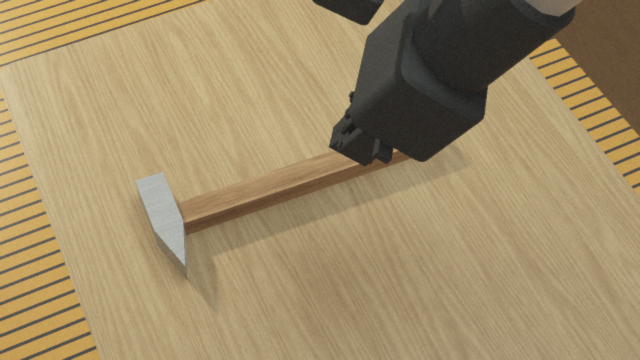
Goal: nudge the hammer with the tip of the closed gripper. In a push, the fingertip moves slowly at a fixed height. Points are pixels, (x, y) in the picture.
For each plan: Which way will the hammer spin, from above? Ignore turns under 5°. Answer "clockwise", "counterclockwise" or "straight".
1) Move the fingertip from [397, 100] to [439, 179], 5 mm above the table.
clockwise
